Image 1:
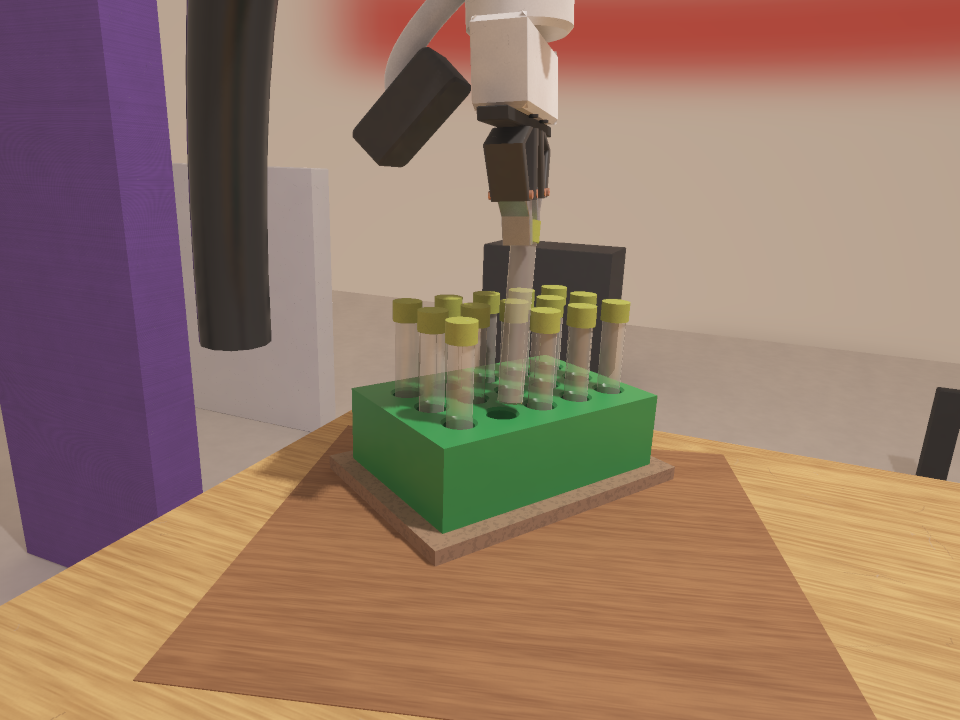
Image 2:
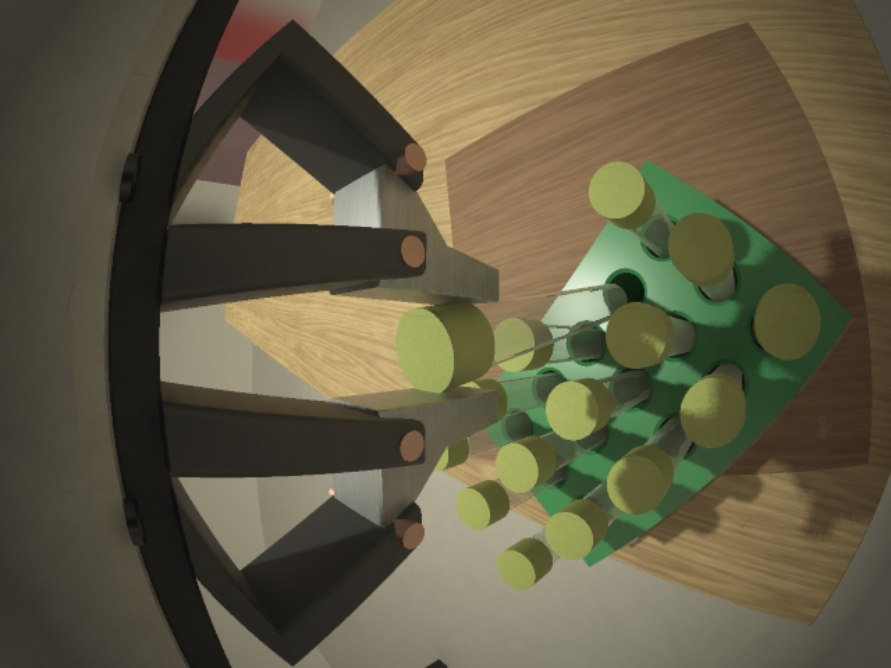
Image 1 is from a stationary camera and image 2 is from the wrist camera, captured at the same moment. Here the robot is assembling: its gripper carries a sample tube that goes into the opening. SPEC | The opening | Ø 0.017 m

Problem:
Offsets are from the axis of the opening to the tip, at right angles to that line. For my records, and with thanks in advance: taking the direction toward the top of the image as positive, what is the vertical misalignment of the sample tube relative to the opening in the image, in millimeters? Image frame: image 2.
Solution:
-4.9 mm
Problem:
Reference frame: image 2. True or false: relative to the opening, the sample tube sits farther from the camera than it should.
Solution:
True
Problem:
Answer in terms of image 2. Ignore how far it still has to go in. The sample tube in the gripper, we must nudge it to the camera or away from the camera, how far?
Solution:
To the camera, 2.4 mm.
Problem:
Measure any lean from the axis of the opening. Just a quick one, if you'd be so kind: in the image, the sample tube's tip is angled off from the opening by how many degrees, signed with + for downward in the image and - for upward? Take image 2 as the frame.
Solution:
-10°
